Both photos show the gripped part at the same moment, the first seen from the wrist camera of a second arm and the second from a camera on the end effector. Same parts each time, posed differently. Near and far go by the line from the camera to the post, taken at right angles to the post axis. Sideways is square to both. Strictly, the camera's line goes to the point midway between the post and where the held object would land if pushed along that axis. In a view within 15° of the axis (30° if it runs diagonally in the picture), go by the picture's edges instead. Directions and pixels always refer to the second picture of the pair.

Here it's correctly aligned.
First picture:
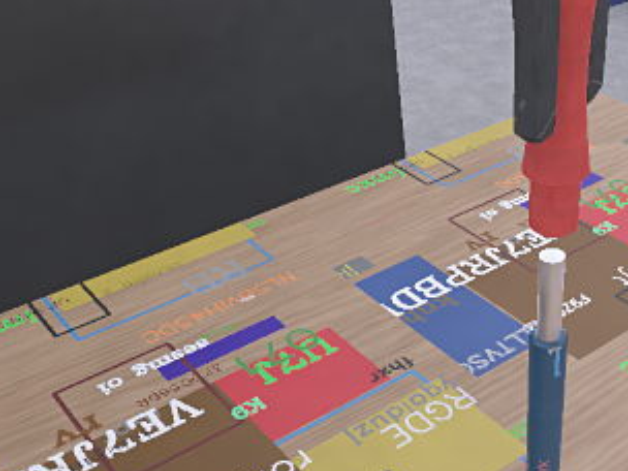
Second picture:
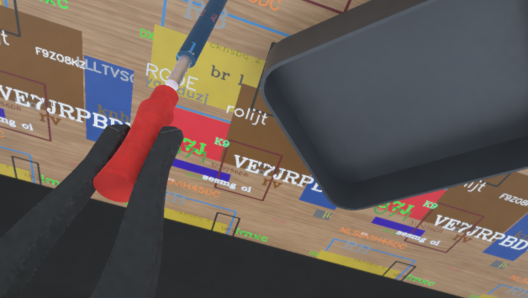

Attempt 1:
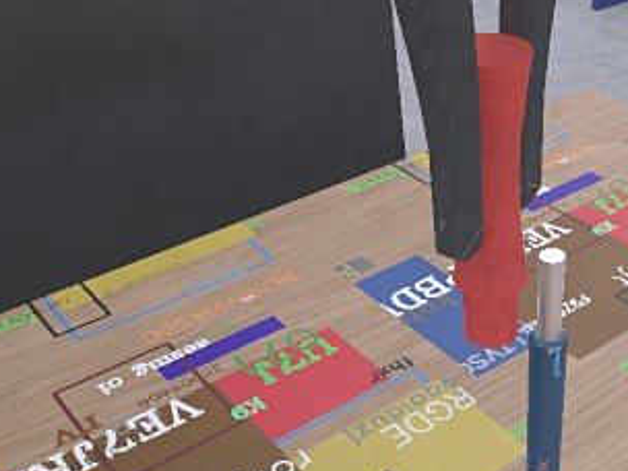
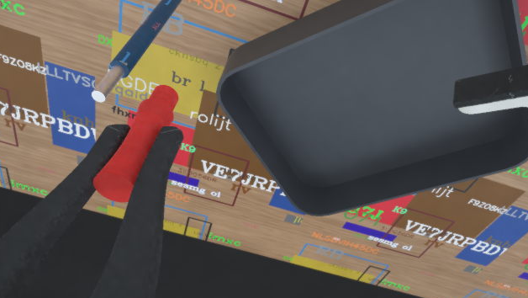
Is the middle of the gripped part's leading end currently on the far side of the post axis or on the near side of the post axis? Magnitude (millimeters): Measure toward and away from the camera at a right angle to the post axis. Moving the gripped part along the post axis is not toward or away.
Near side, 20.0 mm
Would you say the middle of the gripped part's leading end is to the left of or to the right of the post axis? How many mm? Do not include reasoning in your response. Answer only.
Right, 20.8 mm
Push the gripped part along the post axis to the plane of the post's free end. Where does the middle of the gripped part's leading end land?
(166, 94)
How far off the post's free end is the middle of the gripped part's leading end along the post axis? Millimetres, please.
0.2 mm

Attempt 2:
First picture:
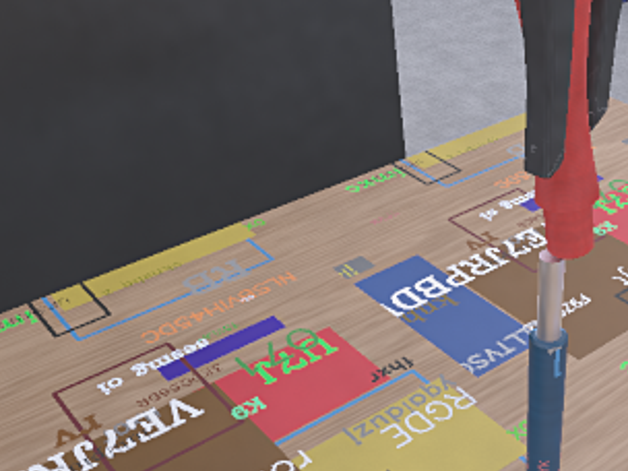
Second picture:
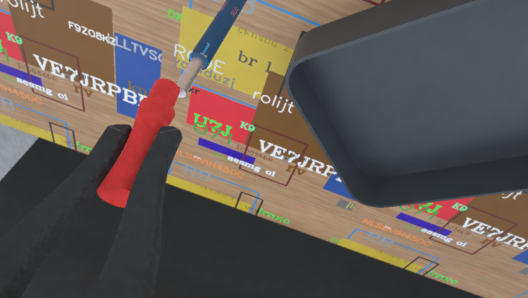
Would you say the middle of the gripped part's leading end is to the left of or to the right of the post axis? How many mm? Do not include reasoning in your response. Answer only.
Left, 4.6 mm
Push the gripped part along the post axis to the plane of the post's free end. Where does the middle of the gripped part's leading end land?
(168, 86)
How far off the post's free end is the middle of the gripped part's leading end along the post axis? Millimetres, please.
0.7 mm

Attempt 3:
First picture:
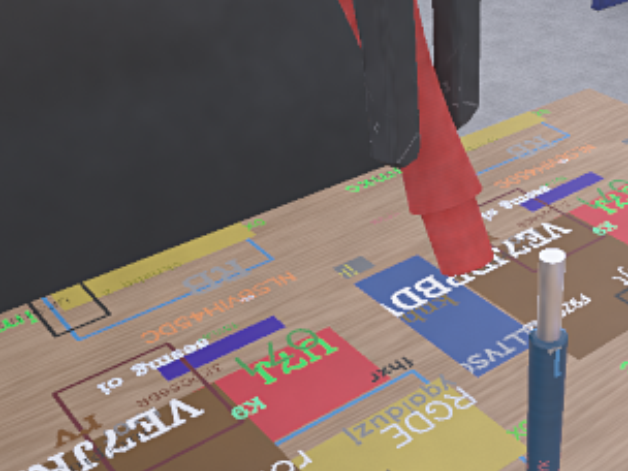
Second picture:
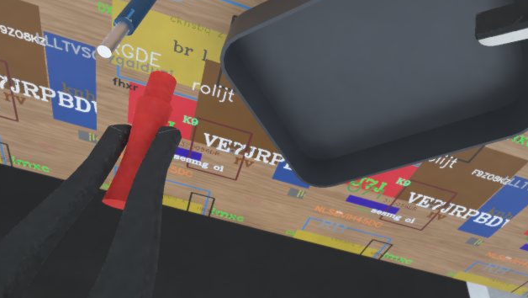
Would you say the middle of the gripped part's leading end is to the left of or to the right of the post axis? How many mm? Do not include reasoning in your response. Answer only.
Right, 22.8 mm
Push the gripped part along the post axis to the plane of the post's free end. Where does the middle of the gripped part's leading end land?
(172, 61)
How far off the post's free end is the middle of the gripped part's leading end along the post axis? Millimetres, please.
11.7 mm
